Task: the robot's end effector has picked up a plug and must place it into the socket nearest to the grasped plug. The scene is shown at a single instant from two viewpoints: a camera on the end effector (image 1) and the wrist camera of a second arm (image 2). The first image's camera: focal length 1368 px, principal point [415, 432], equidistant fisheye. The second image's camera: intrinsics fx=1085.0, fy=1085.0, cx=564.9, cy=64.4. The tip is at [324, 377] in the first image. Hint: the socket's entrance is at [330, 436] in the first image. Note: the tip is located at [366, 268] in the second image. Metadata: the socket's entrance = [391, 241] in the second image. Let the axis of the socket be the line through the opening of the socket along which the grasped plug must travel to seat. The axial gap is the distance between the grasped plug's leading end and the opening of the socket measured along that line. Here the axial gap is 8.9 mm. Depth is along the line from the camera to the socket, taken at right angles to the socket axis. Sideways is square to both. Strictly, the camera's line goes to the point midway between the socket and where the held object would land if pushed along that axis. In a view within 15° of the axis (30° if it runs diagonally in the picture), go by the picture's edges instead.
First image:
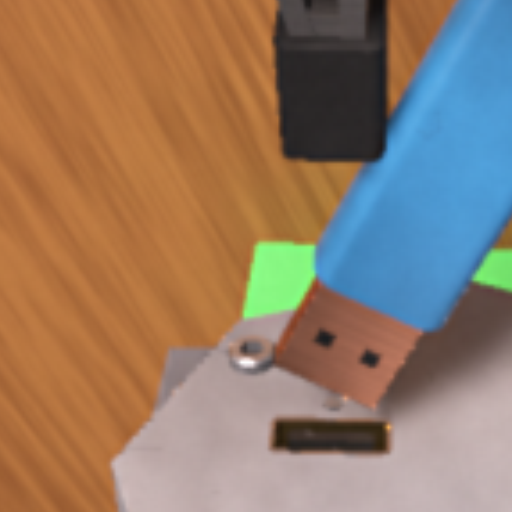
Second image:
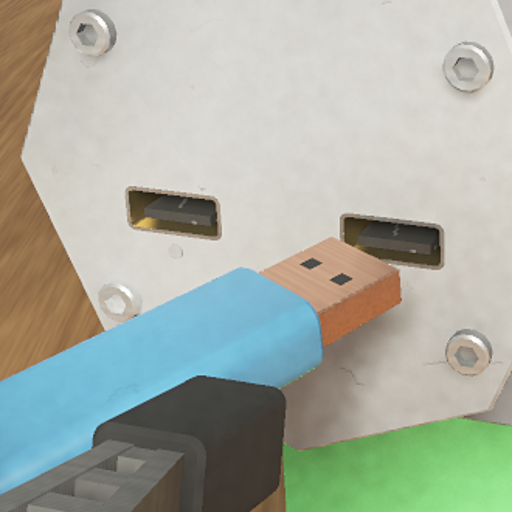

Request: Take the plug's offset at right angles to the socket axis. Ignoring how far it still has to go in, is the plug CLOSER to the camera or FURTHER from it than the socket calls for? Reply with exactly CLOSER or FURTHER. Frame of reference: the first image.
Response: CLOSER
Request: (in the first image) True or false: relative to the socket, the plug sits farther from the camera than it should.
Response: False
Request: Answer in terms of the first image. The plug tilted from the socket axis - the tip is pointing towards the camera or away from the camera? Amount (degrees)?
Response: towards, 2.9°
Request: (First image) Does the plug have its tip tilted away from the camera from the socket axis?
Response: no
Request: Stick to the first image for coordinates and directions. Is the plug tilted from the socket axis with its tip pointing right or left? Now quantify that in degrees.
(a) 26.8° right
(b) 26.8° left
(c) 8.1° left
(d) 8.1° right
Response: b
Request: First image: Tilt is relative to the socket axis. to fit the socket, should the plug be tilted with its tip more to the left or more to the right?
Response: right
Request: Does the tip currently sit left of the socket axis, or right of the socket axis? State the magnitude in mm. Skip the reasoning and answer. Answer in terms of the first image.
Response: left, 0.6 mm
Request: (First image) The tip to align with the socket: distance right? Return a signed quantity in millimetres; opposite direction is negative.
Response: +0.6
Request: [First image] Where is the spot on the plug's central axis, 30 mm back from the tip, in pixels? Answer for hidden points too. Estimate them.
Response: [461, 149]
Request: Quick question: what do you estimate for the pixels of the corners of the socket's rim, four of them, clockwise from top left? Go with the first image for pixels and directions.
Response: [276, 419], [387, 422], [386, 453], [272, 449]
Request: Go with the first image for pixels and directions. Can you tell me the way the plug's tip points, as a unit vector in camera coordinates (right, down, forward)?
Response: [-0.47, 0.71, 0.51]
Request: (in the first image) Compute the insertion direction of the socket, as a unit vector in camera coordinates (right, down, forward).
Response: [-0.03, 0.76, 0.65]
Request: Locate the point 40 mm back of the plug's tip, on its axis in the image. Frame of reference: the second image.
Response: [22, 451]
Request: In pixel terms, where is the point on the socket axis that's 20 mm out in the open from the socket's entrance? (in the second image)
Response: [321, 320]
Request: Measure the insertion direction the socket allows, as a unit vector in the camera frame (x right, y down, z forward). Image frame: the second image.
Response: [0.23, -0.27, 0.94]
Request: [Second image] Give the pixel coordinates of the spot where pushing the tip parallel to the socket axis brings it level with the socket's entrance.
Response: [395, 236]
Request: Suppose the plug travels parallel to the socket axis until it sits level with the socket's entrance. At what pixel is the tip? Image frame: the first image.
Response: [325, 440]
